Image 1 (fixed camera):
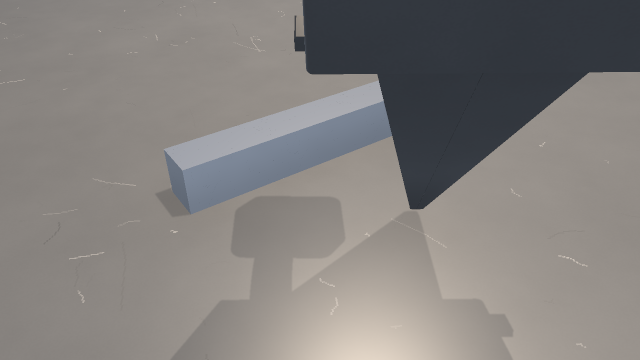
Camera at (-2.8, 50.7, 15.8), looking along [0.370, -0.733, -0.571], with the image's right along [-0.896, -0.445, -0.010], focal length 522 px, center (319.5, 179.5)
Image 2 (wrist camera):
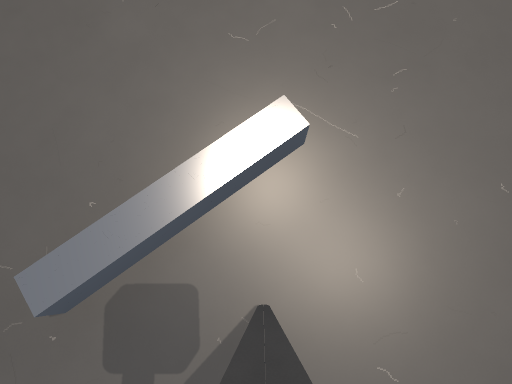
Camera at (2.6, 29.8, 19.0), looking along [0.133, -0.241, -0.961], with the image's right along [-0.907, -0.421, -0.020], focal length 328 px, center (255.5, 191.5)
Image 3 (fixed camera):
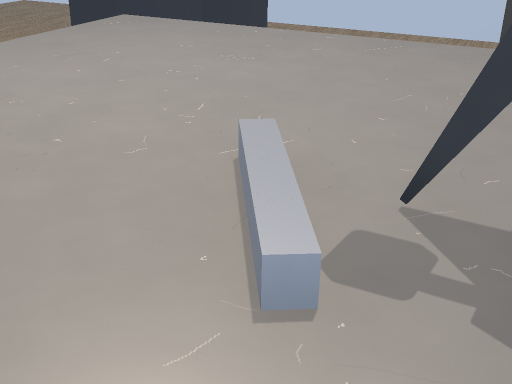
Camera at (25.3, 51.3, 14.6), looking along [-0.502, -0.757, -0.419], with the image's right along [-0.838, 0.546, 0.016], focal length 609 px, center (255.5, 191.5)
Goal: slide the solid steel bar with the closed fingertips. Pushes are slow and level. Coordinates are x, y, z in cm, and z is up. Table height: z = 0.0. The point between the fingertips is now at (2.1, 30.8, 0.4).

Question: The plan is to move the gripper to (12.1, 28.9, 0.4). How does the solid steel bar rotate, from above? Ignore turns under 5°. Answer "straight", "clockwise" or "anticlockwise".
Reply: clockwise
